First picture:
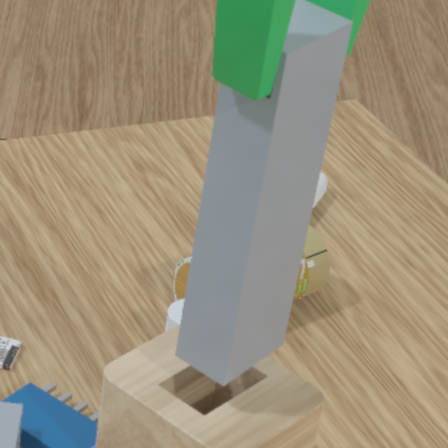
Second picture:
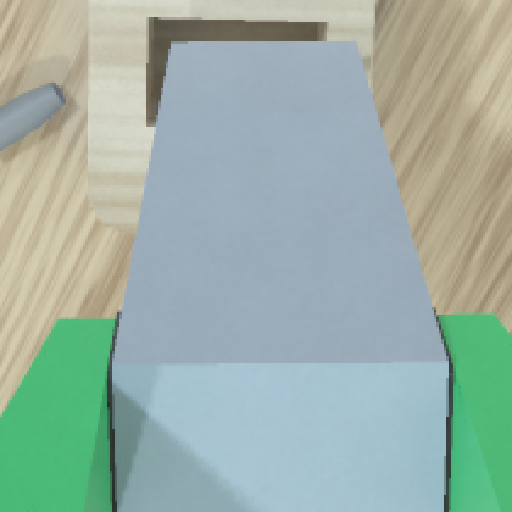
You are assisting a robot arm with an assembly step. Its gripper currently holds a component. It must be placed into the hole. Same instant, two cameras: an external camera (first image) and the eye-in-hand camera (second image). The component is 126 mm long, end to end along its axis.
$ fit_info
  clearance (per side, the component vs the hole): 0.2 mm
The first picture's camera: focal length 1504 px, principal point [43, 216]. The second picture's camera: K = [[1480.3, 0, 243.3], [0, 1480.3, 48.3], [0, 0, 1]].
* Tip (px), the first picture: [229, 350]
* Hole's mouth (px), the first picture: [213, 380]
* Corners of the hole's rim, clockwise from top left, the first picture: [157, 384], [221, 346], [268, 376], [204, 416]
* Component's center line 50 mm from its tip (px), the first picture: [252, 232]
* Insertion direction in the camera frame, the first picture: [-0.07, 0.84, 0.53]
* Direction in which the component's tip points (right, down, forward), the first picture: [-0.08, 0.83, 0.56]
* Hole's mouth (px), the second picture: [236, 75]
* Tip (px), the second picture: [264, 97]
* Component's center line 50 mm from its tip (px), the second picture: [268, 193]
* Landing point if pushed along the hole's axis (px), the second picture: [262, 81]
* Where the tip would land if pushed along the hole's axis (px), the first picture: [225, 376]
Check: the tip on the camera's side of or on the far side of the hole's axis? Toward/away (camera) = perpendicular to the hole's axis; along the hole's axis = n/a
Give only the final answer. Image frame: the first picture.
Far side
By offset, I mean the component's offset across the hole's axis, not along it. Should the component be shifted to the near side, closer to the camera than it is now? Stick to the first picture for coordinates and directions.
Yes
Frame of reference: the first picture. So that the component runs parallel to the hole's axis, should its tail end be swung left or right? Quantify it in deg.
Left, 1°
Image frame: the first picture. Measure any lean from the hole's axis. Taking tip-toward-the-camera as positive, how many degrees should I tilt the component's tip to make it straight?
2 degrees
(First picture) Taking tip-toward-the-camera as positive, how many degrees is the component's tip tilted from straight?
-2 degrees
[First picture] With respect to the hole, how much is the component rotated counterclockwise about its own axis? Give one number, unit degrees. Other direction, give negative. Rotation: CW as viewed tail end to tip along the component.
2
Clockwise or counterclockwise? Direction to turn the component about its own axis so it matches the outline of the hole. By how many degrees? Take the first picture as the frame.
Clockwise, 2°
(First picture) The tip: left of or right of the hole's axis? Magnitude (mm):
Right, 3.8 mm
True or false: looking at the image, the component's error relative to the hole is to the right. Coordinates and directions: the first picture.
True
